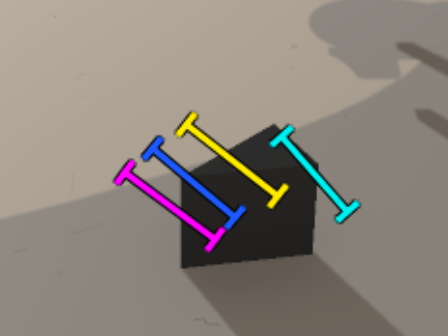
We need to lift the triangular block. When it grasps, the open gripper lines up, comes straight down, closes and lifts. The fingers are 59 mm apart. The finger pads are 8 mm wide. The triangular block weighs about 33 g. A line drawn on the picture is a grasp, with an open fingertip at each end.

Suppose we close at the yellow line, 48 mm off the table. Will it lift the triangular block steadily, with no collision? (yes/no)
no
